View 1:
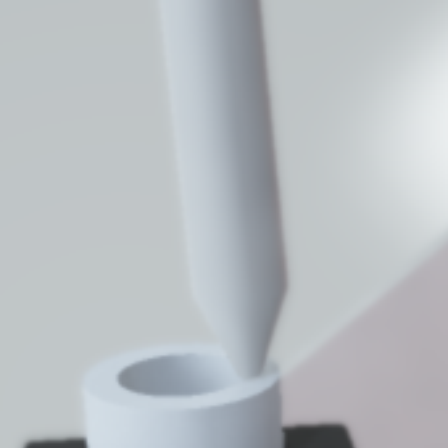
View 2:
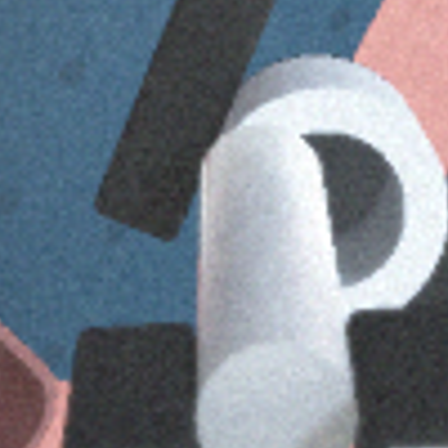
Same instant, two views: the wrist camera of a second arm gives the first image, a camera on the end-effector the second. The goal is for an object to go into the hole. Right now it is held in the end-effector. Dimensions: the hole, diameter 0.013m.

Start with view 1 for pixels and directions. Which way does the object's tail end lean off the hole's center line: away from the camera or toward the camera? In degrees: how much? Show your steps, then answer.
If it were straight, the object would be seen about 71° from end-on
It's seen about 77° from end-on
Its tail end leans 77 - 71 = 6° away from the camera, so its tip points toward the camera
=> 6° away
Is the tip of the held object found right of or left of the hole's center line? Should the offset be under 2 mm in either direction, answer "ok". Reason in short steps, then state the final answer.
Tip at [249, 374], hole at [181, 374]
Gap along the axis ≈ 0.3 mm
Pushed straight in, it lands at [250, 377]
Its miss has a component of 68.6 px right
Scale that way ≈ 10.05 px/mm
Offset = 68.6 / 10.05 = 6.8 mm
=> Right
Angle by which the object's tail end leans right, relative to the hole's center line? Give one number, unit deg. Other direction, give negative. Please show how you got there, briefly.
Tip at [249, 374]
30 mm back along its center line: [217, 66]
If it were straight, that would be at [237, 67]
The difference has a component of 19.2 px left
At about 10.76 px/mm, that's 19.2 / 10.76 = 1.8 mm
Its tail end leans asin(1.8 / 30) = 3° that way, so its tip points right
=> -3
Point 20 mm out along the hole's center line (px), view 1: [169, 177]
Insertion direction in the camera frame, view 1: [0.07, 0.93, 0.36]
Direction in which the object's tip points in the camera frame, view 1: [0.12, 0.96, 0.25]
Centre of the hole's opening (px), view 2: [326, 211]
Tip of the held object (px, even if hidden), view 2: [258, 155]
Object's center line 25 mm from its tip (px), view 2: [264, 242]
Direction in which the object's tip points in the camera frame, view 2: [0.00, -0.32, 0.95]
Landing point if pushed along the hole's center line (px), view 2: [258, 155]
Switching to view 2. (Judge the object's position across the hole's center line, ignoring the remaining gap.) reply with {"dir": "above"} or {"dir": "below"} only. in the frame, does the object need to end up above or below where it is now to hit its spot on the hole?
{"dir": "below"}
